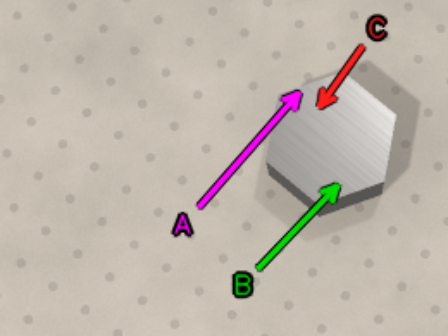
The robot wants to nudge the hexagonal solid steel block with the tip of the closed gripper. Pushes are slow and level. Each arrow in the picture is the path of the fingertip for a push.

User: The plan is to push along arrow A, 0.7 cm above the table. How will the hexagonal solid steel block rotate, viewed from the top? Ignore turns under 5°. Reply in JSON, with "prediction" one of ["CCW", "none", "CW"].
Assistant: {"prediction": "CW"}
